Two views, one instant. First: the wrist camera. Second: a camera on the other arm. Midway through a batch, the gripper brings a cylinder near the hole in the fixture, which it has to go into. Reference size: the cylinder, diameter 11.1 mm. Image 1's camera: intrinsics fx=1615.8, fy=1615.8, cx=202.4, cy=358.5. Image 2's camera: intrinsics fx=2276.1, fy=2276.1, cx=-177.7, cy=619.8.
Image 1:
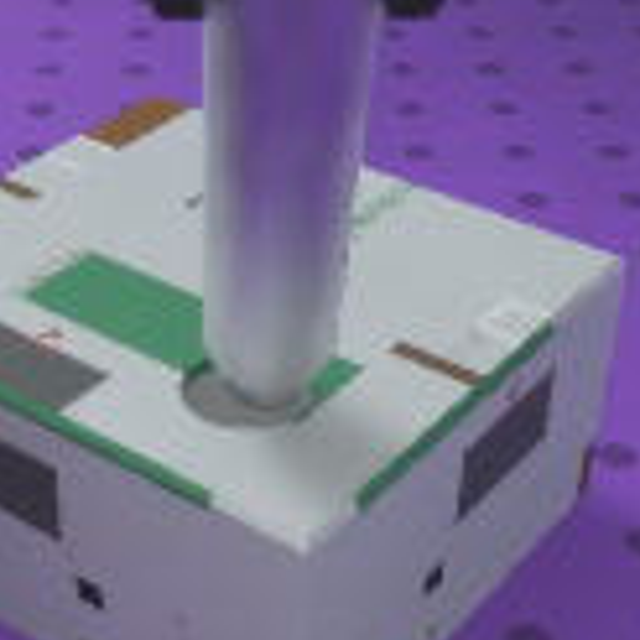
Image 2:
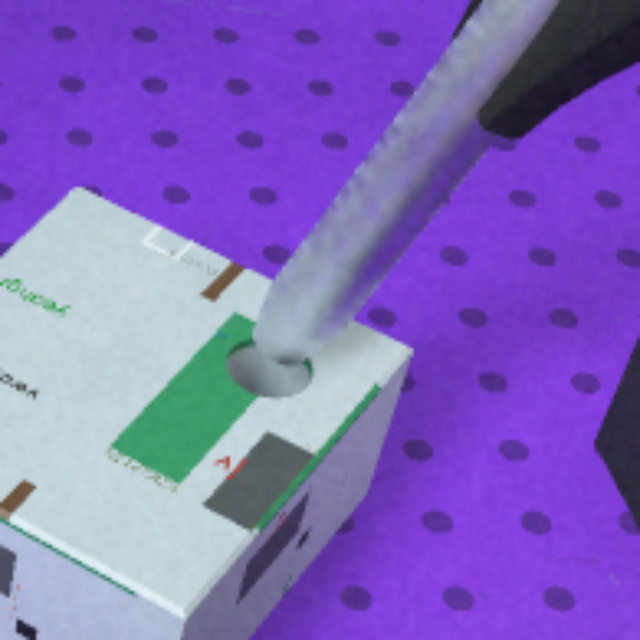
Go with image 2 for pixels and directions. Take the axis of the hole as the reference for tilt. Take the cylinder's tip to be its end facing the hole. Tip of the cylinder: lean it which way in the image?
Right
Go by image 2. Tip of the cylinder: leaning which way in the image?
Left
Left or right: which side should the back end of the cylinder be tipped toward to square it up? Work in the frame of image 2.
Left
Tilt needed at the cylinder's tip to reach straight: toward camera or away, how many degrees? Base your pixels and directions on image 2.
Away, 7.5°
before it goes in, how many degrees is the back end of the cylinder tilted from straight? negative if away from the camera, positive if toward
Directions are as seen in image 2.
-7.5°
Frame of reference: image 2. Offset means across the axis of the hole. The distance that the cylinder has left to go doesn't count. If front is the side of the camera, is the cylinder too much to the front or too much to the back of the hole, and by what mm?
Too much to the back, 2 mm.
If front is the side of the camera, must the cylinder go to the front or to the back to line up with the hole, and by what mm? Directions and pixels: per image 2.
To the front, 2 mm.
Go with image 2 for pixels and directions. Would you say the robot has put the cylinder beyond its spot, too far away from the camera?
Yes
